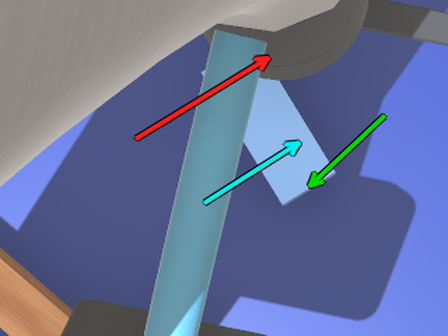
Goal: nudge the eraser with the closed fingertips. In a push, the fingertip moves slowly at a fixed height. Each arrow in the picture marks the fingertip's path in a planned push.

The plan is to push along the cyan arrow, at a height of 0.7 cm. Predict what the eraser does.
It slides, and turns counterclockwise by about 45° (seen from above).
